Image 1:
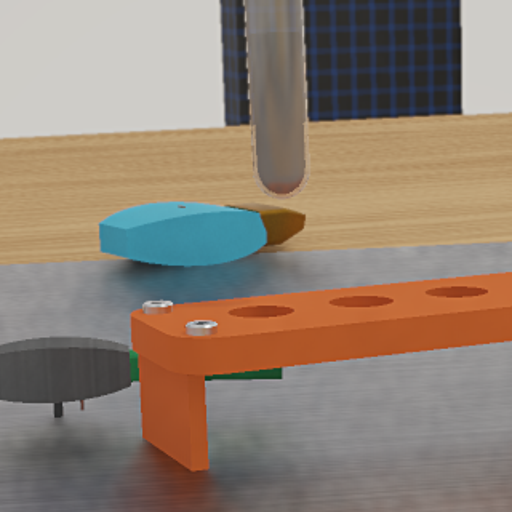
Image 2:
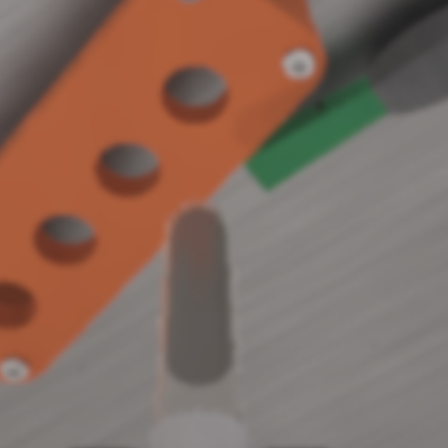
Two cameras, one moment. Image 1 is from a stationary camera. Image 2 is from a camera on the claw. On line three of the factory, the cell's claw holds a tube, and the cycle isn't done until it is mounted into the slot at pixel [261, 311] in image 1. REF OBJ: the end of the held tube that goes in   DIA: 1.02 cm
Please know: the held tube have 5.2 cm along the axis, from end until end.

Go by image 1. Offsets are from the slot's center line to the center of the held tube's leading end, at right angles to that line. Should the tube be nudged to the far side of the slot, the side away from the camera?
No
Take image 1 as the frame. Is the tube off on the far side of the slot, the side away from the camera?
Yes
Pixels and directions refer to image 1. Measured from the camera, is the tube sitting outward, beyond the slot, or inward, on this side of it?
Outward
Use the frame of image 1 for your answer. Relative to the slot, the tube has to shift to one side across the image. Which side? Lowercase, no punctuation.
left
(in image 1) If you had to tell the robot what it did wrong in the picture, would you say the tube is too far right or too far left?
I'd say it's too far right.
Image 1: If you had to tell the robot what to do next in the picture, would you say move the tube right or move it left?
I'd say move it left.
